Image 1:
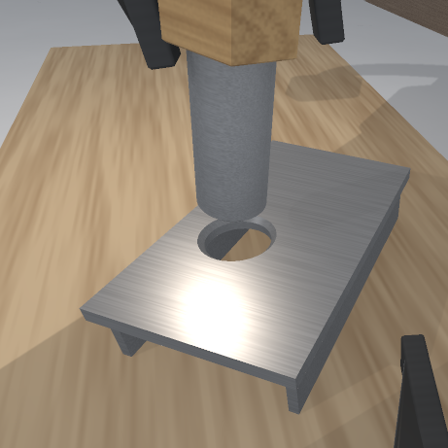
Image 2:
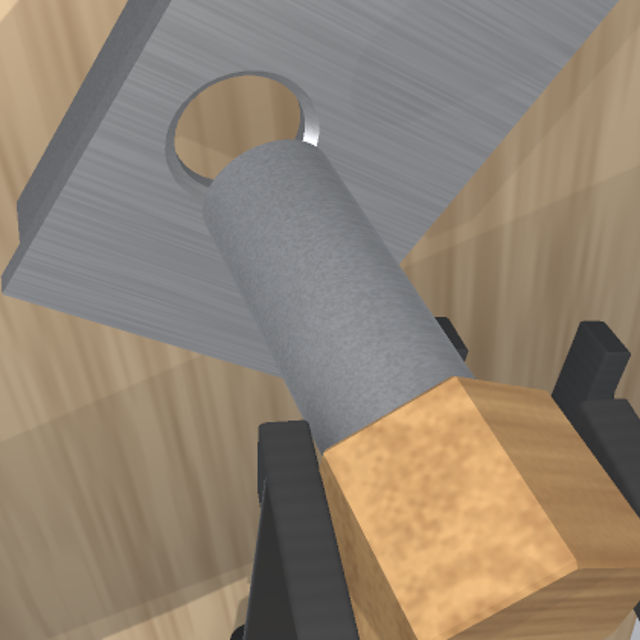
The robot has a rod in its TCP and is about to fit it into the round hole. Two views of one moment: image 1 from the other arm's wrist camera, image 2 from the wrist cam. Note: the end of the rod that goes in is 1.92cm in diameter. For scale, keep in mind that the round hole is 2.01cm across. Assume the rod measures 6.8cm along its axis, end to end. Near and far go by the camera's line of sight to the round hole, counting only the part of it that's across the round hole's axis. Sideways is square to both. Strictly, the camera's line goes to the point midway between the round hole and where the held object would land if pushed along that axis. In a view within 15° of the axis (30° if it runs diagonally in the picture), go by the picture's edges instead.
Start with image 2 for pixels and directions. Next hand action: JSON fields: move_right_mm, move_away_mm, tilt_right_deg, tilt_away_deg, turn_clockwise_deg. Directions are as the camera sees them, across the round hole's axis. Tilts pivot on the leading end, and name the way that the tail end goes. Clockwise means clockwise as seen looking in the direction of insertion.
{"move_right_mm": -0.2, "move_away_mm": -0.1, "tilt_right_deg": -6, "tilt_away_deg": -9, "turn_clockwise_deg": 0}
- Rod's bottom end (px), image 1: (232, 204)
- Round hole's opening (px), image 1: (237, 236)
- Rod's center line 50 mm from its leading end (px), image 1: (232, 19)
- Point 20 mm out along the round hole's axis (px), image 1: (227, 178)
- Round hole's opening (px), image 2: (242, 141)
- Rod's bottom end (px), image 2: (262, 185)
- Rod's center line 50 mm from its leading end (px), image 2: (436, 484)
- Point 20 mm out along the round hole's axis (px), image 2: (276, 221)
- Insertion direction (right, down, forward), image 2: [-0.18, -0.63, 0.76]
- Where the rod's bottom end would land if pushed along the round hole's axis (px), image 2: (243, 141)
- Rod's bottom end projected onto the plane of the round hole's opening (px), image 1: (238, 236)

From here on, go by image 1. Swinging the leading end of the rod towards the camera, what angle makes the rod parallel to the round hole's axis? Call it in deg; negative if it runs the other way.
8
